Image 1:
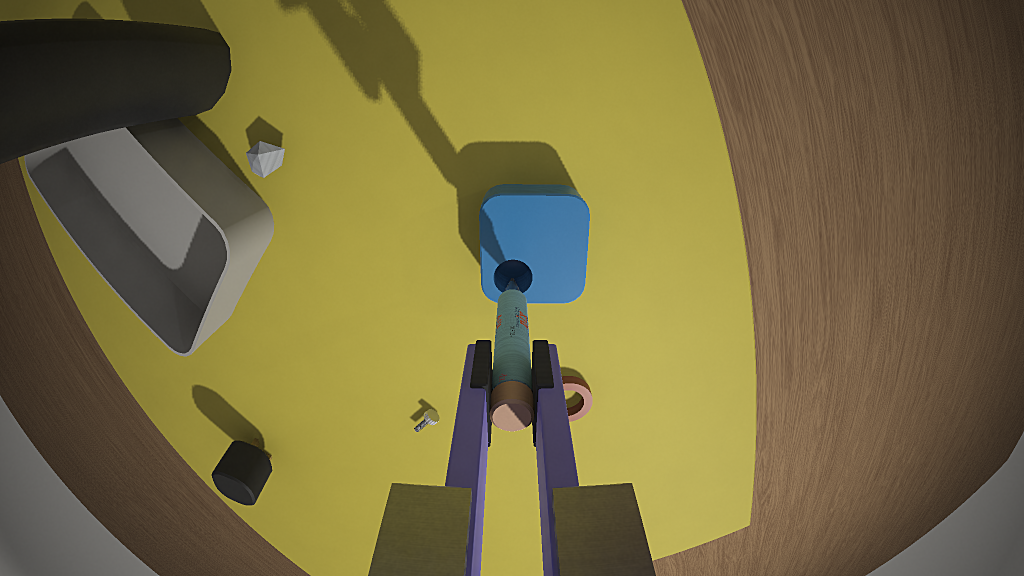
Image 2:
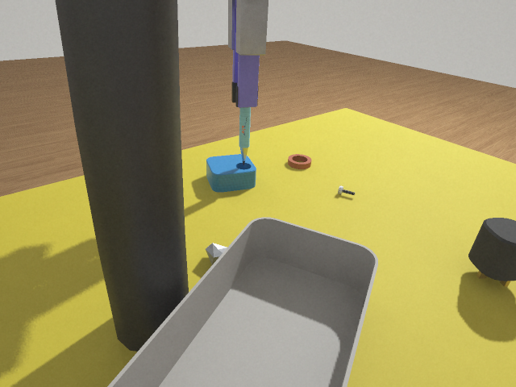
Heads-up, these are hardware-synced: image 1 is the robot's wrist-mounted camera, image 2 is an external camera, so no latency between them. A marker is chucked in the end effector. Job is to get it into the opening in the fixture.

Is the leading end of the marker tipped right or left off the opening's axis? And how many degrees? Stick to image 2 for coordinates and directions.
0 degrees
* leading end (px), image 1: [512, 279]
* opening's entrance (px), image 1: [513, 277]
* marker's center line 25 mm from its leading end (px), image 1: [512, 299]
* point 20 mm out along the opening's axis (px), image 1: [513, 293]
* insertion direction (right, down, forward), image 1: [0.00, -0.42, 0.91]
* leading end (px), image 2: [243, 165]
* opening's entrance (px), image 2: [243, 166]
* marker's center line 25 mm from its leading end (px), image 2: [244, 148]
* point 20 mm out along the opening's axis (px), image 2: [244, 152]
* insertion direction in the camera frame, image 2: [-0.05, 0.86, 0.51]
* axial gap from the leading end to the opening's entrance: 1.6 mm
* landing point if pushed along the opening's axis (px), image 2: [243, 166]
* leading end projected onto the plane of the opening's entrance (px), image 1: [512, 277]
